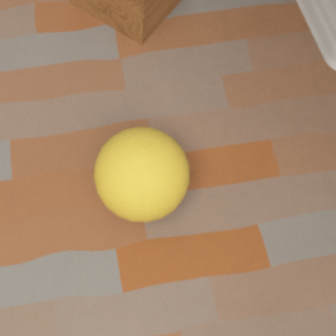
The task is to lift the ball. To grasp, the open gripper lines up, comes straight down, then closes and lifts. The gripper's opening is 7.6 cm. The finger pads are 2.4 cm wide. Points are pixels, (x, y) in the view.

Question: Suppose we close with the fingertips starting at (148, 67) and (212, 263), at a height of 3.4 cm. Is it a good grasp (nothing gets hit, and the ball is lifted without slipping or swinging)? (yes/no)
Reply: no
